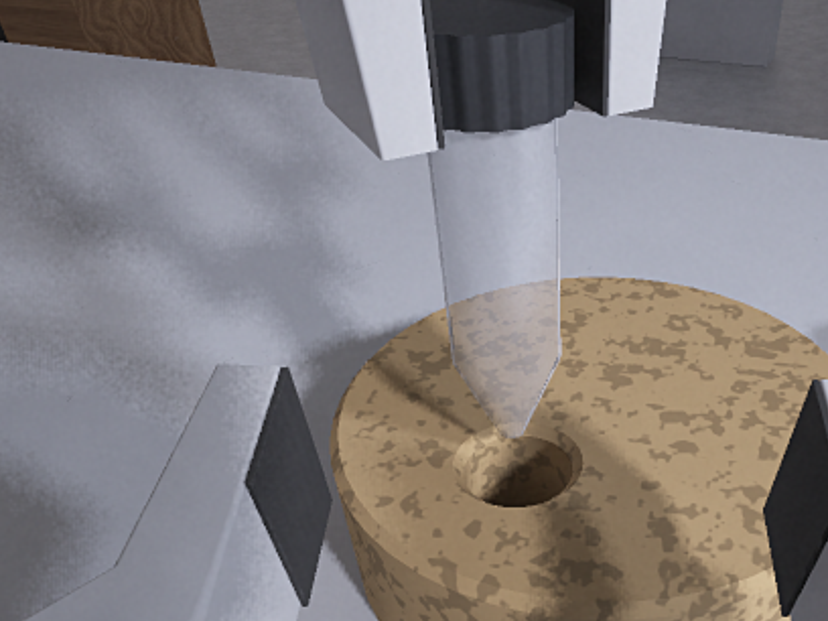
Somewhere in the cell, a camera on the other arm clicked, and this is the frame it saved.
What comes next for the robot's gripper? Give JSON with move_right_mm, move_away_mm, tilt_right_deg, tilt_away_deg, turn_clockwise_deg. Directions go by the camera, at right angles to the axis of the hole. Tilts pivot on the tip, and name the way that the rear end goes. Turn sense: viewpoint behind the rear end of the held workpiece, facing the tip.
{"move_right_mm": 0.7, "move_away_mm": -0.3, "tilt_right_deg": 0, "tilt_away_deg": 0, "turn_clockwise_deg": 0}
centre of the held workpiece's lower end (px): [511, 430]
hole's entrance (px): [517, 462]
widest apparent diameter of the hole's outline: 110 px
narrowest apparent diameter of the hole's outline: 71 px
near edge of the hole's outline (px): [520, 499]
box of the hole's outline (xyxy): [462, 428, 572, 499]
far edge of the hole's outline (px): [515, 428]
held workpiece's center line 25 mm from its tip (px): [502, 291]
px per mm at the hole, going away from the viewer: 3.9
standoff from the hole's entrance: 6.5 mm
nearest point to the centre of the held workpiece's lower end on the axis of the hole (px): [515, 431]
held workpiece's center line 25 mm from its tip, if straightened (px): [501, 291]
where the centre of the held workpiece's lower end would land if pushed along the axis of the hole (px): [513, 461]
